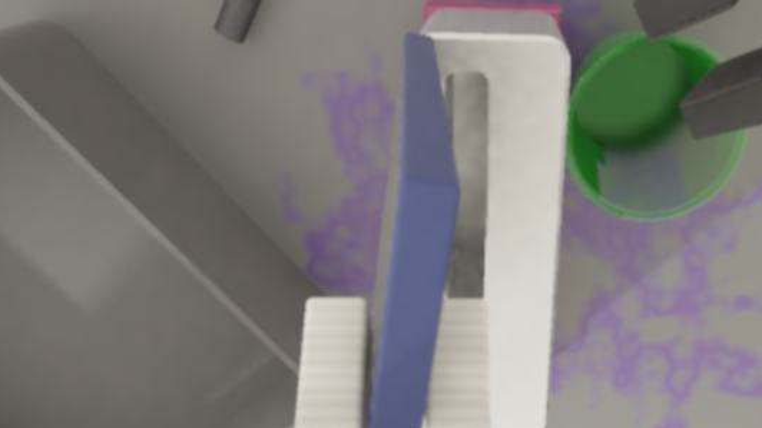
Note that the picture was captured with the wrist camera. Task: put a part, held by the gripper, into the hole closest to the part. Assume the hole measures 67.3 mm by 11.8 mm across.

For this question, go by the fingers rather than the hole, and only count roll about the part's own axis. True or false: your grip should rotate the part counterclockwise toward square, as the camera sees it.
True
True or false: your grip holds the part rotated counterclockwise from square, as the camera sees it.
False
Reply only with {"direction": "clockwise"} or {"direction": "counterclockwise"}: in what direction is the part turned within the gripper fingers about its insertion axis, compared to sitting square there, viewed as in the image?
{"direction": "clockwise"}
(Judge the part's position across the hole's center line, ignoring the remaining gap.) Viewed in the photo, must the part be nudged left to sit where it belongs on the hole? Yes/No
No
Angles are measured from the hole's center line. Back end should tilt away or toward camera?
away
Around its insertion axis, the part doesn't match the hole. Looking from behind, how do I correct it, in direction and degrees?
Counter-clockwise by 9°
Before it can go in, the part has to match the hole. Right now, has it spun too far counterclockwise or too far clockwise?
clockwise
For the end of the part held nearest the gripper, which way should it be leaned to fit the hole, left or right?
left
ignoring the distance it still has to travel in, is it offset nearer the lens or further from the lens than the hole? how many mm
nearer the lens, 8 mm
